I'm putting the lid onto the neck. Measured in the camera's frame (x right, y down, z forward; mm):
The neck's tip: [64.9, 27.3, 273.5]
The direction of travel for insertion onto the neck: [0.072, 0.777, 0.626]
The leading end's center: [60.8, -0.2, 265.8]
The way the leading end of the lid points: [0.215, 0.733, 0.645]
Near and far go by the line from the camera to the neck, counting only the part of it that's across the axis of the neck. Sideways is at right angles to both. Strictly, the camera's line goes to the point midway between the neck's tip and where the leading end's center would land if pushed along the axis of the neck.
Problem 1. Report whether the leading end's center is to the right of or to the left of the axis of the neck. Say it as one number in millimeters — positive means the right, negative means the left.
-5
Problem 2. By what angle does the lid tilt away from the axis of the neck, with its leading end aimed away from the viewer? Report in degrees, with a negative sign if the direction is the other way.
4
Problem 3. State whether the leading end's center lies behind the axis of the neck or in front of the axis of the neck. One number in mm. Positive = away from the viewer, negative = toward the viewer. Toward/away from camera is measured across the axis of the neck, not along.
10
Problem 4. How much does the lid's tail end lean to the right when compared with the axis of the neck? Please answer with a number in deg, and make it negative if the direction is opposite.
-7
